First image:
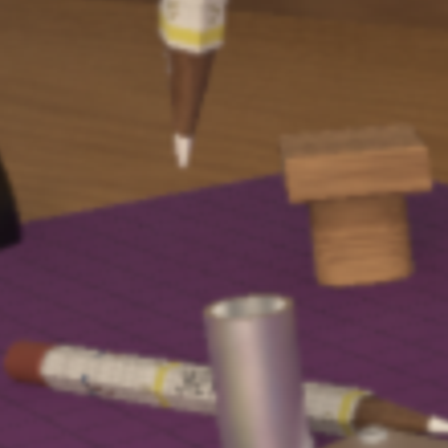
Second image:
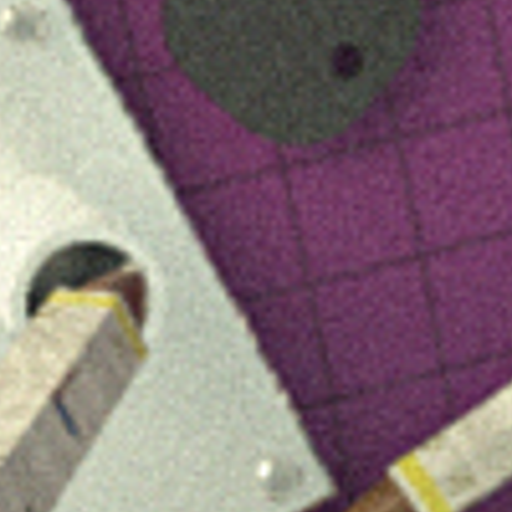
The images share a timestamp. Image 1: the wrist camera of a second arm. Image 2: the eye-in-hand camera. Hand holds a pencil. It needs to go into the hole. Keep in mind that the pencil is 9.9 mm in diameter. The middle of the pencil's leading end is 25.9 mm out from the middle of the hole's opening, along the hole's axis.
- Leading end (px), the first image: (182, 164)
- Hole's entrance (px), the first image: (248, 307)
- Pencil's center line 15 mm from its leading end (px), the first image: (187, 83)
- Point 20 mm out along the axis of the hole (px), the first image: (233, 193)
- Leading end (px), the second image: (141, 267)
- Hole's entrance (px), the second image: (88, 303)
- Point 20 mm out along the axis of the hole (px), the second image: (126, 343)
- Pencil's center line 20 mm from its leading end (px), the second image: (95, 333)
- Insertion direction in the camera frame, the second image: [0.00, -0.23, 0.97]
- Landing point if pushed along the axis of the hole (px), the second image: (90, 223)
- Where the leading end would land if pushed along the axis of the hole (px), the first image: (203, 314)
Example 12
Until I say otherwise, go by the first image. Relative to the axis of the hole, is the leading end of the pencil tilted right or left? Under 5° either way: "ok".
Left
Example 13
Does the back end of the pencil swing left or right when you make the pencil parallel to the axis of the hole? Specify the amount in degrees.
10° left
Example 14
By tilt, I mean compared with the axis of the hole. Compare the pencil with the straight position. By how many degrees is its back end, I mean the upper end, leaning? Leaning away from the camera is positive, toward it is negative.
-19°
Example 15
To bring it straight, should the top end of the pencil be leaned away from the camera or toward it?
Lean it 19 degrees away from the camera.
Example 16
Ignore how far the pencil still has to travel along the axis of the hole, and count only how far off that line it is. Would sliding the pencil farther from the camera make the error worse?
No
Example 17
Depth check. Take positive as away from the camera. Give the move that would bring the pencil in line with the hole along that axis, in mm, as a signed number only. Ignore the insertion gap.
+1.6
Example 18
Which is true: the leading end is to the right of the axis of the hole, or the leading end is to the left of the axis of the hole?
Left
